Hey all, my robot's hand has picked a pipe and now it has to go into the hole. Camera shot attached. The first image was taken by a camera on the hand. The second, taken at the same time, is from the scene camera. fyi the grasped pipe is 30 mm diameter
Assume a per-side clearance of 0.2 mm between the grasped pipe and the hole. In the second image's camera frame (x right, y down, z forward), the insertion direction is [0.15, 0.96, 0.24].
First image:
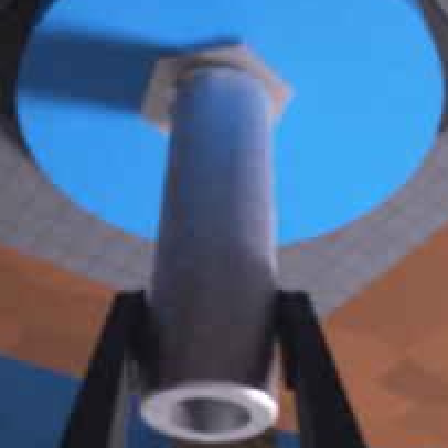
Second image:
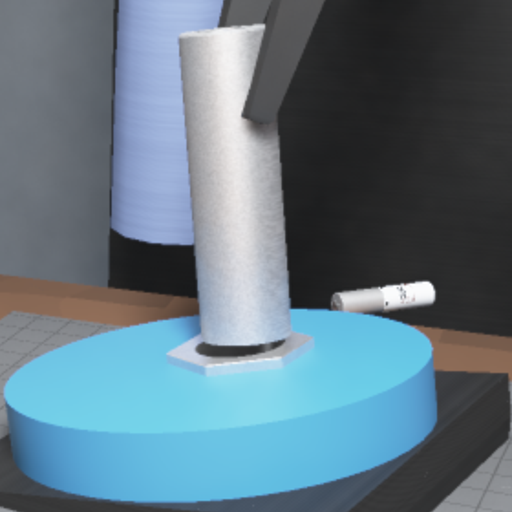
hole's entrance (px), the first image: (214, 104)
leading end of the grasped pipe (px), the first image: (222, 106)
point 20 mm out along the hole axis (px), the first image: (214, 149)
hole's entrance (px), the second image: (239, 344)
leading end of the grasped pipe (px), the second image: (246, 335)
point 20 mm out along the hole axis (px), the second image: (233, 287)
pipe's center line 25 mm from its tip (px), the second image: (241, 262)
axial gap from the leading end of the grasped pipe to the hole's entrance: 3 mm
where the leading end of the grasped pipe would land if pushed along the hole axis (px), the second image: (247, 345)
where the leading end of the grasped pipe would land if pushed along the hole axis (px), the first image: (222, 99)
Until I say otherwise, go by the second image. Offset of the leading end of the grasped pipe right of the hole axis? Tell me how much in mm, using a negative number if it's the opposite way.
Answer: 3
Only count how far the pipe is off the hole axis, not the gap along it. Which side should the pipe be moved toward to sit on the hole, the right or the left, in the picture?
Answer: left
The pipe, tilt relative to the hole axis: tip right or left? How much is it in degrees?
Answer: 2° left
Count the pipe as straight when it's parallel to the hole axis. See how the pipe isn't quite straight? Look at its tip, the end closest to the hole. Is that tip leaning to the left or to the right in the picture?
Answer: Left
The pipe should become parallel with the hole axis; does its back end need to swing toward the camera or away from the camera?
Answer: toward
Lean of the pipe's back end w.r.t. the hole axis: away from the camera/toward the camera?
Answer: away
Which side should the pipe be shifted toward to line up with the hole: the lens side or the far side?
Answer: the far side
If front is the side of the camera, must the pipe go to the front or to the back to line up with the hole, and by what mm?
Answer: To the back, 1 mm.
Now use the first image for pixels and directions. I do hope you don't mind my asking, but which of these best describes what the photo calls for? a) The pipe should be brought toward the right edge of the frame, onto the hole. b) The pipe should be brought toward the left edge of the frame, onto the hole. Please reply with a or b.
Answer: b
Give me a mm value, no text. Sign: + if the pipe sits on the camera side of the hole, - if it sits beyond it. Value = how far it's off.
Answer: 2
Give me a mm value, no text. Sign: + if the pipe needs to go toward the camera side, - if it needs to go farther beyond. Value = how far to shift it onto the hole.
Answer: -2
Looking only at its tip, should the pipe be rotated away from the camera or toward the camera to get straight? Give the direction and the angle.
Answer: Toward the camera, 3°
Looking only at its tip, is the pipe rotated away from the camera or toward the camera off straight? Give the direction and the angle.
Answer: Away from the camera, 3°
